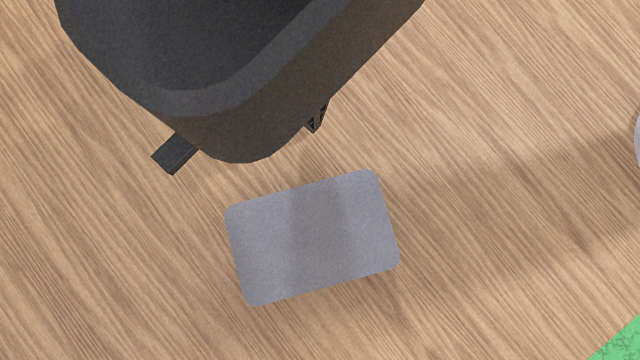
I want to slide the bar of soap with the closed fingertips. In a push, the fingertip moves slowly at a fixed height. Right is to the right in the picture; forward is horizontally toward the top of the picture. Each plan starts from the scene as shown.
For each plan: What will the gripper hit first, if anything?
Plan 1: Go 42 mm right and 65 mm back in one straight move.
The bar of soap
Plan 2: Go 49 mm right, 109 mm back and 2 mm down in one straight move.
The bar of soap
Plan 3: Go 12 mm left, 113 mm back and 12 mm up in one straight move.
The bar of soap
